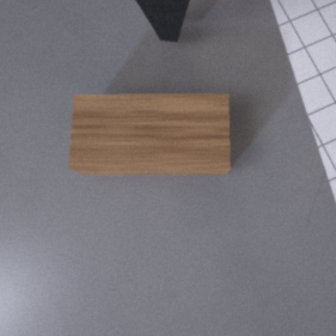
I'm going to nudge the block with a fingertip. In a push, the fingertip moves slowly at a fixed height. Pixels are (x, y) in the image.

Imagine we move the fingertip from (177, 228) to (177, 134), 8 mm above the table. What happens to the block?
It slides, and turns counterclockwise by about 25° (seen from above).
